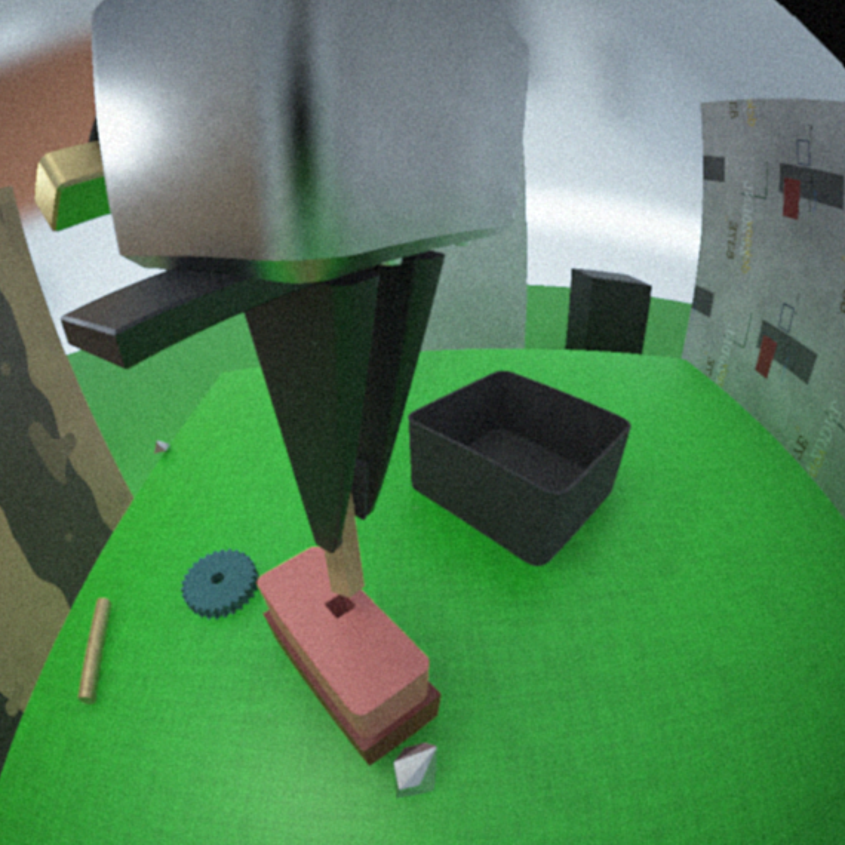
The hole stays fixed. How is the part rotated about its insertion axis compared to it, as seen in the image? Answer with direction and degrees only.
counterclockwise 19 degrees

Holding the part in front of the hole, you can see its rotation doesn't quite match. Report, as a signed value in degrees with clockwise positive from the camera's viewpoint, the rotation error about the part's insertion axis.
-19 degrees

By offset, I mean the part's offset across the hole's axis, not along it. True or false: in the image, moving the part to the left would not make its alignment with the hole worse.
True

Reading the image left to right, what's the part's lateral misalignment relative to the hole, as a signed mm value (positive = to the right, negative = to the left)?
+4.7 mm

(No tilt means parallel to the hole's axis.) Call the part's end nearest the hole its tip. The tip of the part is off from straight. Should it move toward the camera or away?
away

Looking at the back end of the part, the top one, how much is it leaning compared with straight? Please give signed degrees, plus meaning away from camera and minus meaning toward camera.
+21°

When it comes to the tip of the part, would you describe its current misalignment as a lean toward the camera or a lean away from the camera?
Toward
